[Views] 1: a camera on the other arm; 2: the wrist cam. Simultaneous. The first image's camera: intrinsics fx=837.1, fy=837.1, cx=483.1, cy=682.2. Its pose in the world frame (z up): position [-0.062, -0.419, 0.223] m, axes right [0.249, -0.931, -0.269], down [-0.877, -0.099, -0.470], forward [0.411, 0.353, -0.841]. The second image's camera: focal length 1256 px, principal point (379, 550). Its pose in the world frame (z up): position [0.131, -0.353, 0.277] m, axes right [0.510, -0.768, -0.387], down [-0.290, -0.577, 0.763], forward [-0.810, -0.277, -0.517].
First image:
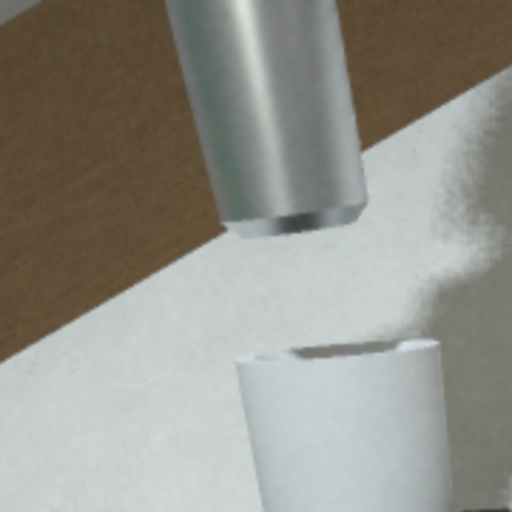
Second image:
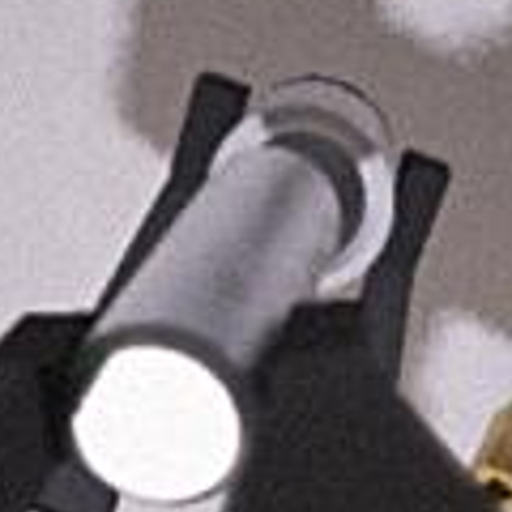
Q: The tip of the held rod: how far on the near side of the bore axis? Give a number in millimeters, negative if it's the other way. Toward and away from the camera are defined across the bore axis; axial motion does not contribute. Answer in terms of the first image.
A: -0.8
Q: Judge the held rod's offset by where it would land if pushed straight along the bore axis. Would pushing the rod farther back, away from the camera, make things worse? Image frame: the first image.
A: Yes
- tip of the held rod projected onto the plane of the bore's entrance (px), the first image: (316, 351)
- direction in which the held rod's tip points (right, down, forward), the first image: [0.11, 0.84, 0.53]
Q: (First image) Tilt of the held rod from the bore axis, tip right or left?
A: right
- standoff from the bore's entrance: 12.7 mm
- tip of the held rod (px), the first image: (298, 229)
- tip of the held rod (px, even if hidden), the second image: (272, 212)
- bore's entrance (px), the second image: (300, 201)
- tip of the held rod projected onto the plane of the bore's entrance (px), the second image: (281, 192)
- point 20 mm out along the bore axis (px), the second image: (288, 236)
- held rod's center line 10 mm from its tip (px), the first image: (276, 122)
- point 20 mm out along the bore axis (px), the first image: (311, 150)
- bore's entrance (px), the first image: (338, 350)
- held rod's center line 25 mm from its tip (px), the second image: (233, 285)
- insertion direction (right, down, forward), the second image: [0.01, -0.45, 0.89]
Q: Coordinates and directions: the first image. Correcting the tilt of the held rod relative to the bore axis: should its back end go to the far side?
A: yes
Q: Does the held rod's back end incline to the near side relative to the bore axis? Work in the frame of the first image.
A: yes
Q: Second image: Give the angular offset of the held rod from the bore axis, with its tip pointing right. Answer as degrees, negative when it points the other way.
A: 4
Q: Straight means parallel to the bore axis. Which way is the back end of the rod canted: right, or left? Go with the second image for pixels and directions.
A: It's canted left.
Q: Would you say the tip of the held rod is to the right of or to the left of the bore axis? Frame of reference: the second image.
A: left
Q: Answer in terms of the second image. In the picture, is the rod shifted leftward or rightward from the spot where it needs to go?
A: It's shifted leftward.
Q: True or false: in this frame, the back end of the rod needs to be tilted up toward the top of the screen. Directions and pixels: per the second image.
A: True
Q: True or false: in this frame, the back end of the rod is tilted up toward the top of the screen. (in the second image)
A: False
